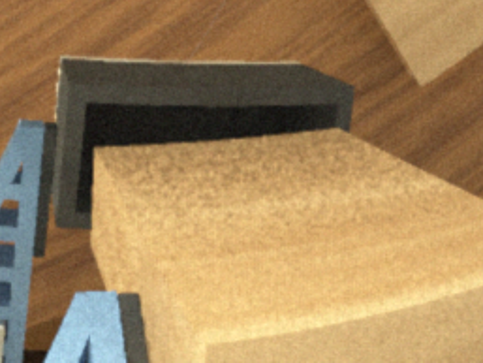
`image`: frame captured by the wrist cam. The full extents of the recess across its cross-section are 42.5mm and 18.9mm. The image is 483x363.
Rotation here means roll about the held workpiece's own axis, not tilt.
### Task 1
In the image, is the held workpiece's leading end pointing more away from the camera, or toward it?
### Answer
Away
